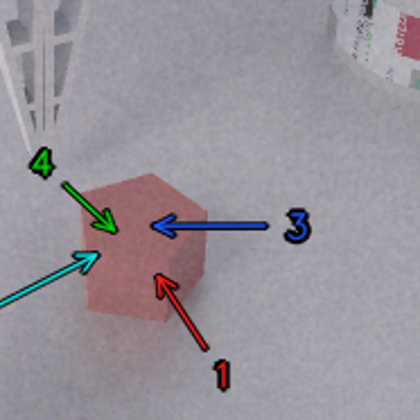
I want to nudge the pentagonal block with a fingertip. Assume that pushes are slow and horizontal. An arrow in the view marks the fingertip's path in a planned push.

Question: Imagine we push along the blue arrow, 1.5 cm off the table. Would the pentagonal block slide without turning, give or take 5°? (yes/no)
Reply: no
